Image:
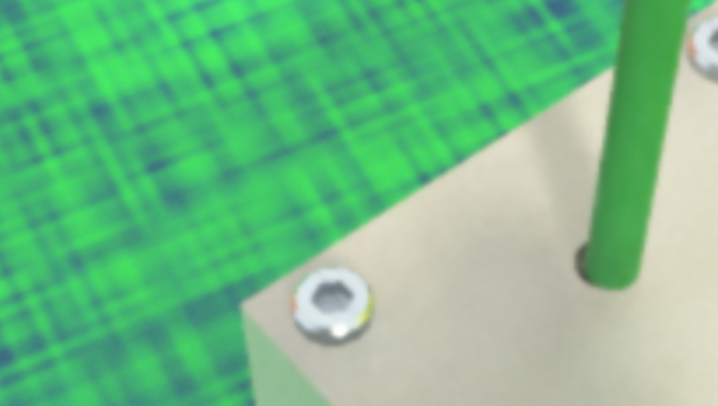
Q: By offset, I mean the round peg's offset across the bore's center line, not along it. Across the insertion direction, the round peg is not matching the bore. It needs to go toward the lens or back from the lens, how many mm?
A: Back from the lens, 1.6 mm.

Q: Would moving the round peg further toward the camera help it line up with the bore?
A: No

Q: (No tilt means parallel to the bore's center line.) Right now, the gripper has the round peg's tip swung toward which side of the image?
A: Left

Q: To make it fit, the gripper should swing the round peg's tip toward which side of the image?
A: Right
